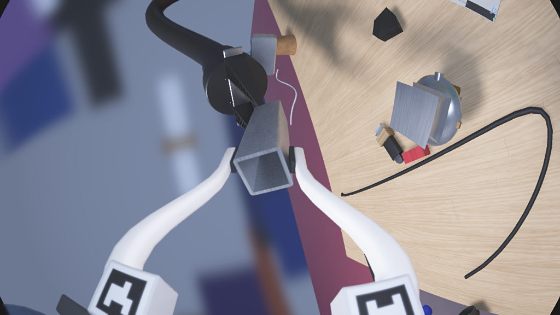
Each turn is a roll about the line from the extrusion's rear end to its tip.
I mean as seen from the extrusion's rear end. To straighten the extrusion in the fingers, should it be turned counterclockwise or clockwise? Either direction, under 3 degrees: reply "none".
clockwise
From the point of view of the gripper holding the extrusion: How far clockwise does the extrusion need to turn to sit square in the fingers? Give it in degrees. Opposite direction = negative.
+18
